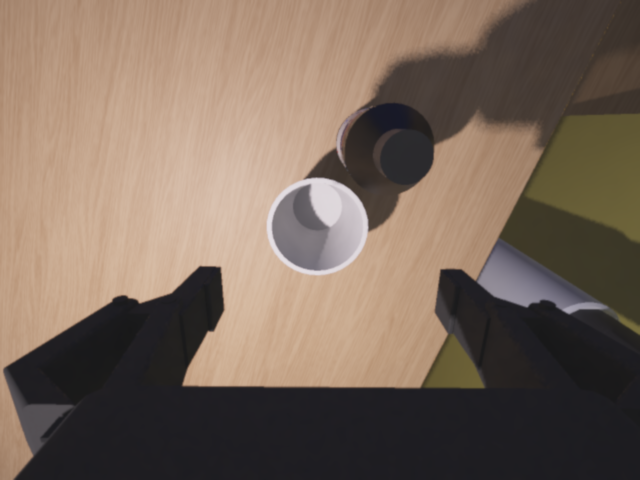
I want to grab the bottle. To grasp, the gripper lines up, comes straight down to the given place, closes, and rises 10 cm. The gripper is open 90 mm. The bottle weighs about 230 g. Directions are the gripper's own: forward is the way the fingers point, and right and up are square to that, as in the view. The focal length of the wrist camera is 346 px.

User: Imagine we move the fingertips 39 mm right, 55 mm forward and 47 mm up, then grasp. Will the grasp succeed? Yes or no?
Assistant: Yes

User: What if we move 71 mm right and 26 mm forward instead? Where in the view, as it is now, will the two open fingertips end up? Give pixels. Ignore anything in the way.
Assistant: [380, 266] and [561, 268]

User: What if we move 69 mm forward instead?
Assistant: [252, 237] and [400, 239]
